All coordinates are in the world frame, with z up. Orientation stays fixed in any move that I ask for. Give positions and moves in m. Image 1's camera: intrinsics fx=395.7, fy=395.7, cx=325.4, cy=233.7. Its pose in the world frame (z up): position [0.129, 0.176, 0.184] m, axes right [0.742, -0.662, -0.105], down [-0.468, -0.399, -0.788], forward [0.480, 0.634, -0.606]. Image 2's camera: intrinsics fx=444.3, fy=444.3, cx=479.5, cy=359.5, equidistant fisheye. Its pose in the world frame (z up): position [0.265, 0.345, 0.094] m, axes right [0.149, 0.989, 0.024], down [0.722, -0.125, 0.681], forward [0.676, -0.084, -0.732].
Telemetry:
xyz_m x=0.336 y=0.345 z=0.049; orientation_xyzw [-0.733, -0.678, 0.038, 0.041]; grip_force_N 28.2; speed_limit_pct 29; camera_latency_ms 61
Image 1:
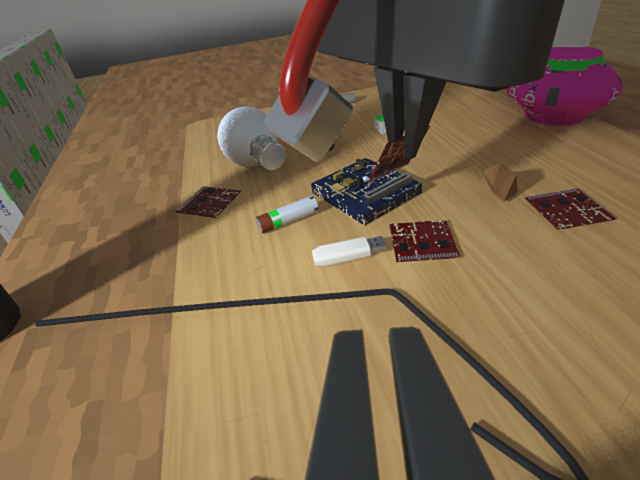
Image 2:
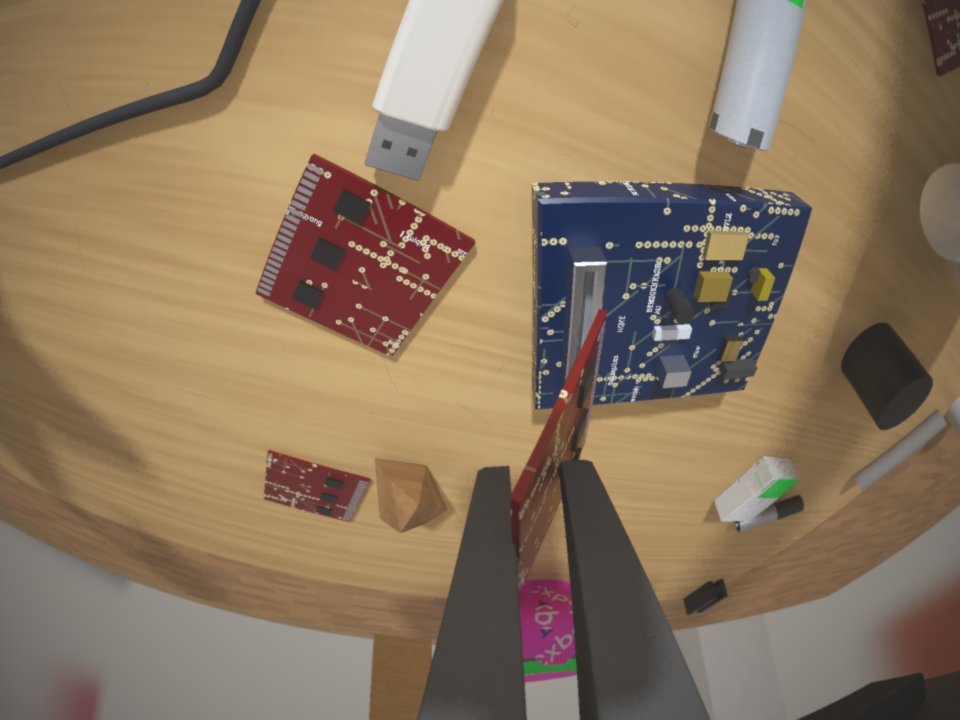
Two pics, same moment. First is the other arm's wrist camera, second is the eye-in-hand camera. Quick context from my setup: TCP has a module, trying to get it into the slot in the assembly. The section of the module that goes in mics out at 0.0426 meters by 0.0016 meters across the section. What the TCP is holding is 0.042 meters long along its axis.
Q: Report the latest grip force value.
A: 28.2 N
